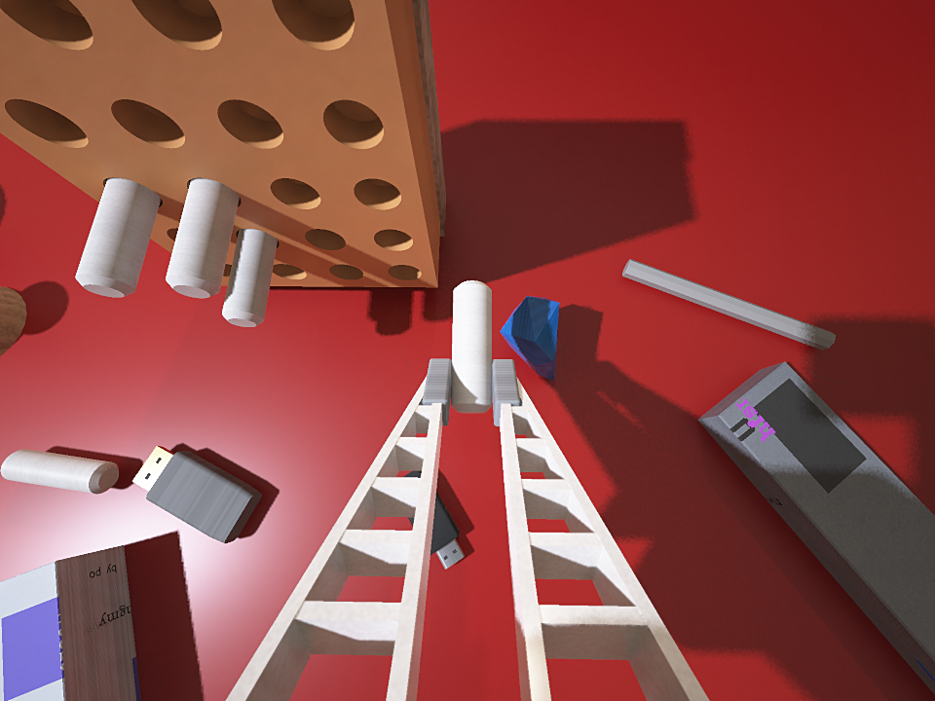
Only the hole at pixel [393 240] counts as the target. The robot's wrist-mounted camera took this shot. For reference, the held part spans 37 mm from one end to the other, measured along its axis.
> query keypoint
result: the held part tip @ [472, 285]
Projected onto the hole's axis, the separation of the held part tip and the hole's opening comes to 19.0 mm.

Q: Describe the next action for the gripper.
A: Tilt the held part's back end 3° to the near side, pivoting on its tip. Shift the held part 25 mm left and 9 mm to the far side. Then slide it straight in.
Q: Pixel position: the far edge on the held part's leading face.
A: [471, 290]
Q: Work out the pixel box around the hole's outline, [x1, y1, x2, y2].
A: [373, 229, 413, 250]
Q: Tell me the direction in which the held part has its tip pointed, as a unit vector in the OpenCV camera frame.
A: [0.01, -0.97, 0.24]
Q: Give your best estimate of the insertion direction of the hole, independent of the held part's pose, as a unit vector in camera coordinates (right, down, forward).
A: [0.01, -0.96, 0.28]
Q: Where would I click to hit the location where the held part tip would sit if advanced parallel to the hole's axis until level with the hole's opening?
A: [473, 229]
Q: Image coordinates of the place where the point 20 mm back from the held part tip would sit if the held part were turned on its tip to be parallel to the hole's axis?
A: [472, 350]
